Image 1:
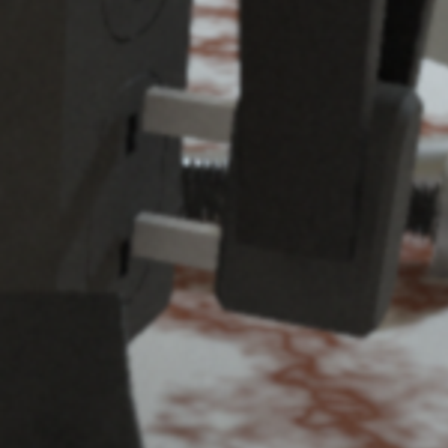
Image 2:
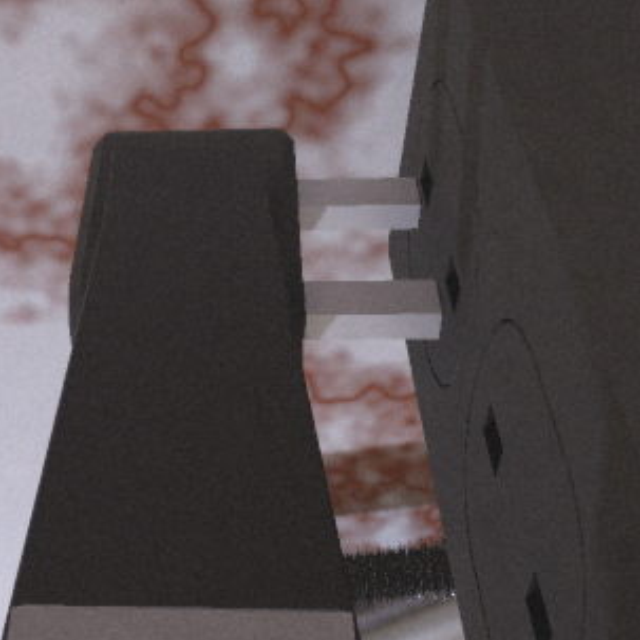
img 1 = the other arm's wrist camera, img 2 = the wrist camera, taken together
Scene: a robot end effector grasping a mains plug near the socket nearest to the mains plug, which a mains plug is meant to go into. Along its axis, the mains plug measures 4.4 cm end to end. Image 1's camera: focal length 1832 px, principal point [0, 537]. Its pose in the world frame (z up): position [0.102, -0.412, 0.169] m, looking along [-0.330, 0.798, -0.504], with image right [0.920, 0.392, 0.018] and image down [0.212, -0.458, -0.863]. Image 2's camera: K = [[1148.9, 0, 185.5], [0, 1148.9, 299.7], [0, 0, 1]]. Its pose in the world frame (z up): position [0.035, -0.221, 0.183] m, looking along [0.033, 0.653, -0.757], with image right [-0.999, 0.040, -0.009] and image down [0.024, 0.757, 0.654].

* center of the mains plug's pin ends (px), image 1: [139, 171]
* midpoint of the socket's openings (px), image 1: [127, 197]
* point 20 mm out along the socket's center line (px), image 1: [239, 217]
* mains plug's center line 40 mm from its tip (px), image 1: [373, 213]
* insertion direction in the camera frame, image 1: [-0.90, -0.24, 0.37]
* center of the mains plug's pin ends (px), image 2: [429, 252]
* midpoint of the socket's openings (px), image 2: [438, 230]
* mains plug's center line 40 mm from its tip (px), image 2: [120, 257]
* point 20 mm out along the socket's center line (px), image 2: [286, 228]
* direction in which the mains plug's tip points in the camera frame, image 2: [1.00, -0.01, -0.06]
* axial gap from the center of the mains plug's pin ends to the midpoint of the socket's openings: 1.9 mm
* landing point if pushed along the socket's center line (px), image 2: [444, 253]
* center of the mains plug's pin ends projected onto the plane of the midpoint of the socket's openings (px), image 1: [129, 169]

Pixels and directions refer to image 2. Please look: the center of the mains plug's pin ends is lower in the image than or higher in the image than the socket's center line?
lower

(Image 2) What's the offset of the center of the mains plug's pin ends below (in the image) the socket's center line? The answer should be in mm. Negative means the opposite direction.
2.9

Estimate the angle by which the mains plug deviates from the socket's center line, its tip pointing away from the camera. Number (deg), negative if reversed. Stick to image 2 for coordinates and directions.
-3

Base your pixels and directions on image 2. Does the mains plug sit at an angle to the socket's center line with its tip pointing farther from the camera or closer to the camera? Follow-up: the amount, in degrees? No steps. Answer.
closer, 3°

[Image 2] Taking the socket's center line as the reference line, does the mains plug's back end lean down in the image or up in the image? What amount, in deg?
down, 2°

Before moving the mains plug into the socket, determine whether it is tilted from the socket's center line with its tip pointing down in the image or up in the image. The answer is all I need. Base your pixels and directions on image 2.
up

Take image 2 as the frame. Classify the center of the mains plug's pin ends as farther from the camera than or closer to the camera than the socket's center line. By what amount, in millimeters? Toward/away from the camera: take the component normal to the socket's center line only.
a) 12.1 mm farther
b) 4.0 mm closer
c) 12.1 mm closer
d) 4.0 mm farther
b
